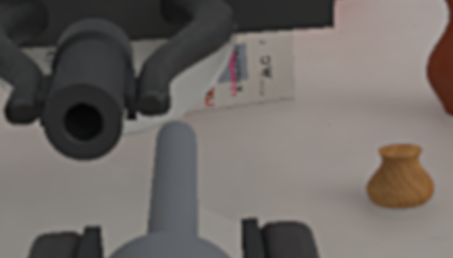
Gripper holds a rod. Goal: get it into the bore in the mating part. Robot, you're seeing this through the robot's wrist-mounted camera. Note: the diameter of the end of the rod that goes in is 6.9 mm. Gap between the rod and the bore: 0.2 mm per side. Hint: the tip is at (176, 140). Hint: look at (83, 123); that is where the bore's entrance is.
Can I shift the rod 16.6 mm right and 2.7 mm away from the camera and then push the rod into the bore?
No. That move goes the wrong way. Swing the rod's tail end 2.7° right, pivoting on its tip. Shift the rod 16.6 mm left and 2.7 mm away from the camera. Then push it straight in.
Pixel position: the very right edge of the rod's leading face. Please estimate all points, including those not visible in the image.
(196, 141)
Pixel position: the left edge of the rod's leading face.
(156, 138)
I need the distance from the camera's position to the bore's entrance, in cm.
17.1 cm
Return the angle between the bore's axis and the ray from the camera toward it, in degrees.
18.5
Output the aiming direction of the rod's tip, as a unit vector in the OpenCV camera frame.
[0.01, -0.45, 0.89]
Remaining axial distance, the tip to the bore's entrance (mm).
14.9 mm
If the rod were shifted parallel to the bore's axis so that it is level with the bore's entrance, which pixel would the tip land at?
(173, 113)
